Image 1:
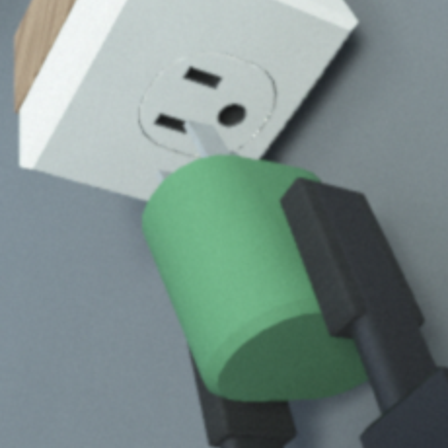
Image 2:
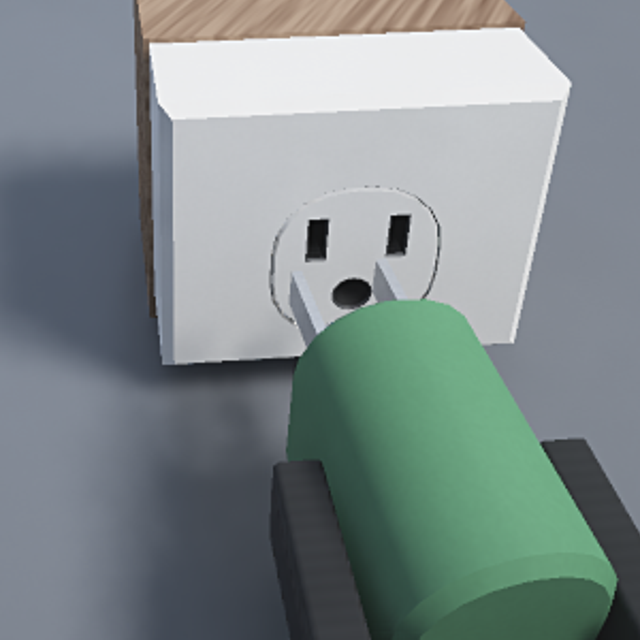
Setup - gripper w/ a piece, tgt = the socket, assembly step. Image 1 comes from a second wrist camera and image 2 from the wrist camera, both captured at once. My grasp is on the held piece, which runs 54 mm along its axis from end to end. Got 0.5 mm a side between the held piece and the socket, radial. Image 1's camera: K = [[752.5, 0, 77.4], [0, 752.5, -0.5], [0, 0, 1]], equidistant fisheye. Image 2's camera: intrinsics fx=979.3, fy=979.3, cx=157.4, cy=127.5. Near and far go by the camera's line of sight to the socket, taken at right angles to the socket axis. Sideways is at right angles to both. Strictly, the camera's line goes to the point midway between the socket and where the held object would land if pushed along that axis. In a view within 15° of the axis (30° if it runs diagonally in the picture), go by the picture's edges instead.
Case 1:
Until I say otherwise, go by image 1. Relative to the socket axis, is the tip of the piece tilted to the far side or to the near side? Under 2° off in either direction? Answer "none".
none
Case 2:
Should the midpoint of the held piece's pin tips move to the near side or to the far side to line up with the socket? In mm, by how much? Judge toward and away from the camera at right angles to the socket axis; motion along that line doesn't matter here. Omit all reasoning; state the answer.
4.0 mm to the near side
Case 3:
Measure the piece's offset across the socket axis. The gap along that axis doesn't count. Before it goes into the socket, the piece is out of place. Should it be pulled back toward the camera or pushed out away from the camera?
Pulled back
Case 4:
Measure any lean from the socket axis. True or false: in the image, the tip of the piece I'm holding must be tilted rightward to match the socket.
True
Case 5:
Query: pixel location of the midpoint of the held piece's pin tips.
[205, 154]
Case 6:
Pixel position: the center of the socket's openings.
[208, 108]
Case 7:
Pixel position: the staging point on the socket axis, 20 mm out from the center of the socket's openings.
[230, 173]
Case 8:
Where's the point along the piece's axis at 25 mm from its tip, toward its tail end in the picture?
[251, 237]
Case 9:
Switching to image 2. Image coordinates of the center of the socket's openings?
[354, 264]
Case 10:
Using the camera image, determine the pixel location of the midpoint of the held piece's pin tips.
[333, 303]
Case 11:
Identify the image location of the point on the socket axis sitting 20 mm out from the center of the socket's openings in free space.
[390, 353]
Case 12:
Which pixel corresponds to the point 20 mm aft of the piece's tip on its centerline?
[381, 412]
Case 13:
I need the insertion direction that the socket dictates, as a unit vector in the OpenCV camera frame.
[-0.07, -0.50, 0.86]
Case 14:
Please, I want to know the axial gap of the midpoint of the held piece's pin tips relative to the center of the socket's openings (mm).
8.7
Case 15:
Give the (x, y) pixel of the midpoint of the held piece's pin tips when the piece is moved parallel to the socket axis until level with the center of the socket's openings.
[320, 267]
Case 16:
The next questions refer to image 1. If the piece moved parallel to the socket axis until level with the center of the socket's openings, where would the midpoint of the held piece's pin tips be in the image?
[196, 127]
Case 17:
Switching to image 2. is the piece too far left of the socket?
yes
